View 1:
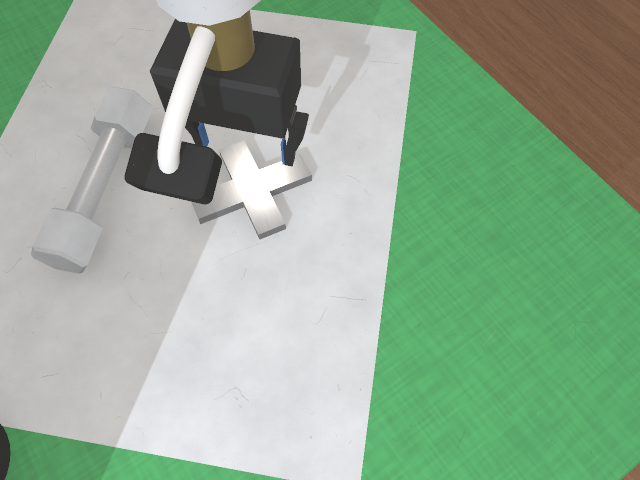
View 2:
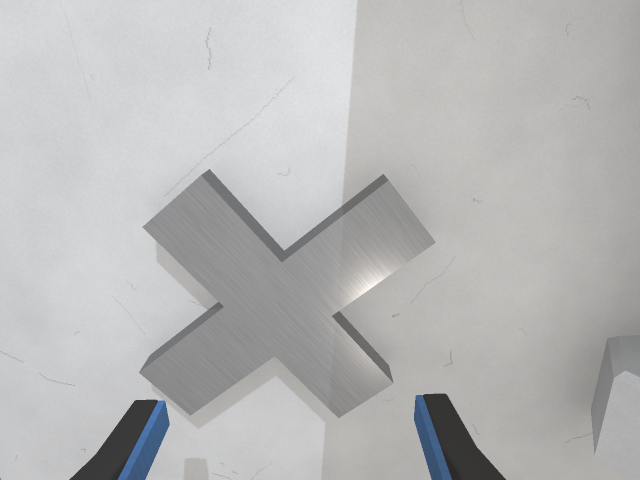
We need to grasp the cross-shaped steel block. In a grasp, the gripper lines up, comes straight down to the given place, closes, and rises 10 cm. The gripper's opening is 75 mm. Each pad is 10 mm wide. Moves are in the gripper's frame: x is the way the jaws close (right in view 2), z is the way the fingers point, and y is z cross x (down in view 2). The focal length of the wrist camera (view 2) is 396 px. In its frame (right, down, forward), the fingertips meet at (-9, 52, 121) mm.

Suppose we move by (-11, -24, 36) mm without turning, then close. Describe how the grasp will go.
A finger hits the cross-shaped steel block on the way in.

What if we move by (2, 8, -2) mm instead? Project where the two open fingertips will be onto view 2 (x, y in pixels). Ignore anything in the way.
(174, 437) and (419, 432)

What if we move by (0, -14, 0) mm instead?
(160, 374) and (417, 368)

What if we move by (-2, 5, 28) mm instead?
(189, 366) and (390, 362)

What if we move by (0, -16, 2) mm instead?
(163, 364) and (415, 359)
